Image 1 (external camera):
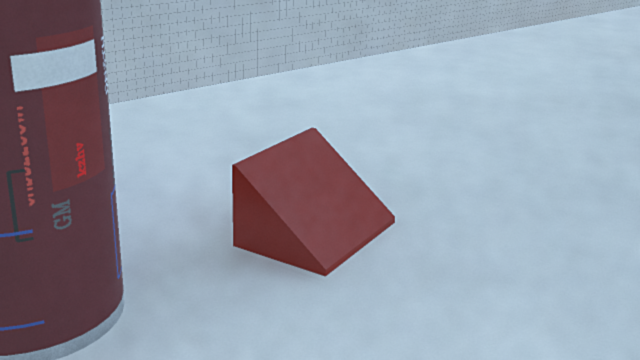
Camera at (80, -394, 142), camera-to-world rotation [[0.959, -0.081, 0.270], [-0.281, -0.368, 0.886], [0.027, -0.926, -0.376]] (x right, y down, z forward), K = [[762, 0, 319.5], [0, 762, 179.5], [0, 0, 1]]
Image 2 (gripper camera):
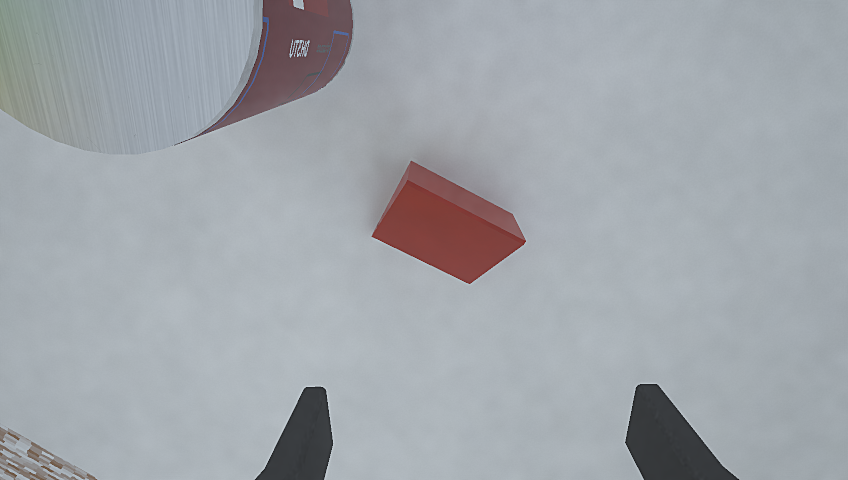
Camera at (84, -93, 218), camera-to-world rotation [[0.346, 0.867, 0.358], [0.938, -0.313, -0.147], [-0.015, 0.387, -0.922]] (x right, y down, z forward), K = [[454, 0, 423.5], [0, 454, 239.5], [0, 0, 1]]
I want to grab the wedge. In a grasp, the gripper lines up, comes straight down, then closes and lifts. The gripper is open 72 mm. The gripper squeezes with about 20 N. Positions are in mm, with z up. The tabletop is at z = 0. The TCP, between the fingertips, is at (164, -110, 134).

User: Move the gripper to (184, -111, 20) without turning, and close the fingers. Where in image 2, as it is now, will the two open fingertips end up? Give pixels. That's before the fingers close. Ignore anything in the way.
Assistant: (392, 273) and (540, 271)

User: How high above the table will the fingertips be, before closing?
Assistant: 20 mm

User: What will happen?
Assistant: It slips out of the fingers as they lift.

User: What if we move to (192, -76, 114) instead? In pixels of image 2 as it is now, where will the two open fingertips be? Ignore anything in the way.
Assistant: (489, 405) and (737, 403)

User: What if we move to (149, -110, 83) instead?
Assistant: (342, 270) and (559, 267)

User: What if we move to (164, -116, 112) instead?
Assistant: (326, 365) and (576, 363)

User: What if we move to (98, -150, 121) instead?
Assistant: (62, 206) and (375, 201)

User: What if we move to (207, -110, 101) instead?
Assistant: (402, 435) and (613, 434)
